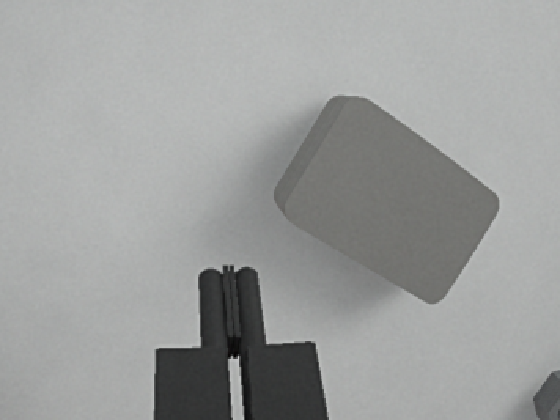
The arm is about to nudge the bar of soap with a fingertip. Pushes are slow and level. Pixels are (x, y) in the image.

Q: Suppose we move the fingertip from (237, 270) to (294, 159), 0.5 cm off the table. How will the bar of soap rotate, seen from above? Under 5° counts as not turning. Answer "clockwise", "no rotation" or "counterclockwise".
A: clockwise
